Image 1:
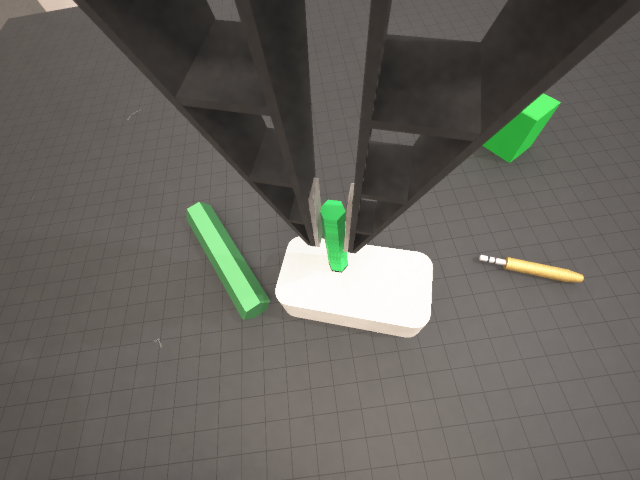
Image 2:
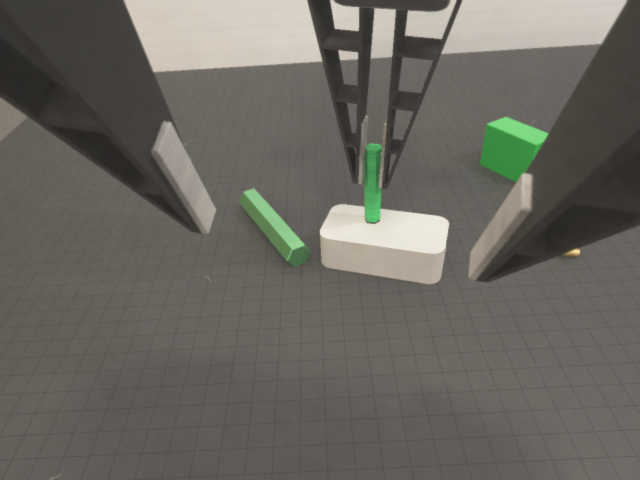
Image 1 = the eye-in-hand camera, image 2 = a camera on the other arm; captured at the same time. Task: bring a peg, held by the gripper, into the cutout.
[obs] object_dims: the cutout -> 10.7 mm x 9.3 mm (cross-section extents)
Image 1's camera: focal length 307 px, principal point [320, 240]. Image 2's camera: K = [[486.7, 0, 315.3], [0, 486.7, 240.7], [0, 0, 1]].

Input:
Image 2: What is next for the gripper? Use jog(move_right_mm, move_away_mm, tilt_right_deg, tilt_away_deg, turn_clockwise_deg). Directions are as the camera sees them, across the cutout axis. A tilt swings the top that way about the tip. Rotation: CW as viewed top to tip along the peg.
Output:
jog(0.0, 0.1, 0, 0, 0)
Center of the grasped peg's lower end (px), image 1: [338, 263]
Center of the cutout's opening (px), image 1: [338, 263]
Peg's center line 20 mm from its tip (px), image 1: [336, 245]
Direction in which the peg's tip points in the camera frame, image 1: [0.10, 0.47, 0.88]
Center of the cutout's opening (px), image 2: [372, 219]
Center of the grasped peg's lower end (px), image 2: [372, 218]
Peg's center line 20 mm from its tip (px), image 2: [372, 191]
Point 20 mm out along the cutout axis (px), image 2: [372, 193]
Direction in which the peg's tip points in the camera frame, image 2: [0.06, 0.80, 0.60]
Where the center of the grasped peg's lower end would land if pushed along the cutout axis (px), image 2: [372, 219]
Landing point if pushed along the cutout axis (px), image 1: [338, 264]

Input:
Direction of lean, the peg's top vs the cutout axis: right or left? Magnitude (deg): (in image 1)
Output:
0°
